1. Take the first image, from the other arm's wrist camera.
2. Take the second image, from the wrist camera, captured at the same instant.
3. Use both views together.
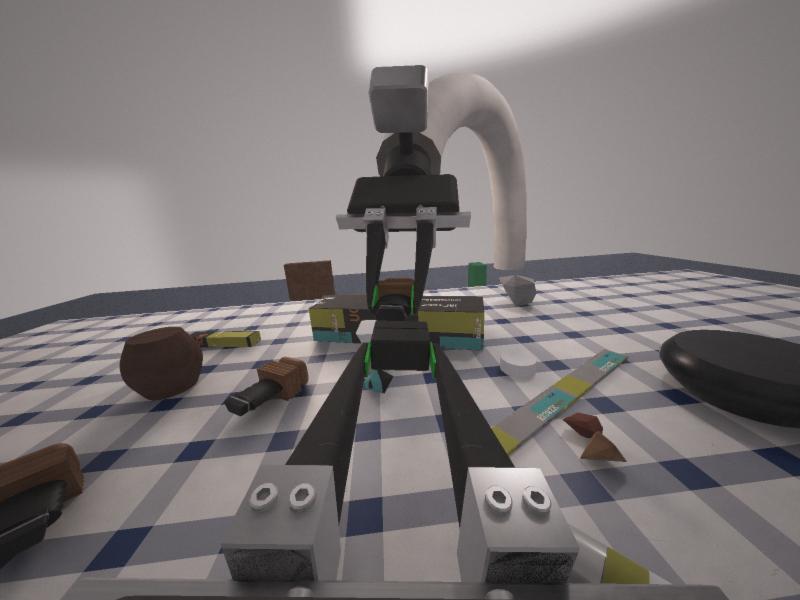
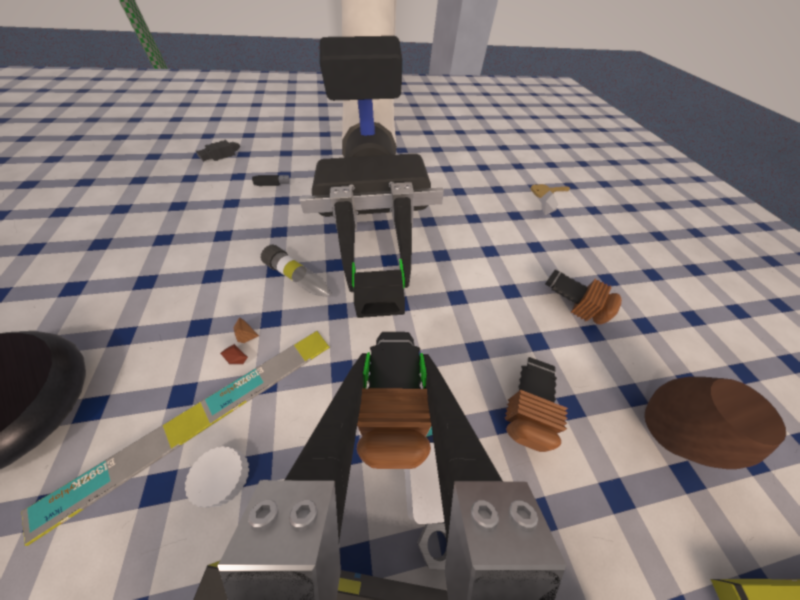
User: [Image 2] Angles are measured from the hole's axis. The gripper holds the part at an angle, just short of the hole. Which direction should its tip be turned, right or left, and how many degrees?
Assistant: Left, 5 degrees
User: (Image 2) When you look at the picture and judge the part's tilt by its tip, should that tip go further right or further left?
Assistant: The tip should go further left.
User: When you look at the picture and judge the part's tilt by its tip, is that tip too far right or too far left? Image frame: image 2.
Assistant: The tip is too far right.
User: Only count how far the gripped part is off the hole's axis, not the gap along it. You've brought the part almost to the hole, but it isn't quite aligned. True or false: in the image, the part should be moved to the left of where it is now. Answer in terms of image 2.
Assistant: True
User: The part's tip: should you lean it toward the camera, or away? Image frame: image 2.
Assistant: away
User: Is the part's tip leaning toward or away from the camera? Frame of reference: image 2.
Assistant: It's leaning toward the camera.
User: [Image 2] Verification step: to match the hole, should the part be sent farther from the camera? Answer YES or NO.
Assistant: YES
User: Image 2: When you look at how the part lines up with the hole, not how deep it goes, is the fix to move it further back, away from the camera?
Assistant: Yes
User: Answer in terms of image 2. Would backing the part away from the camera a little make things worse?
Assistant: No
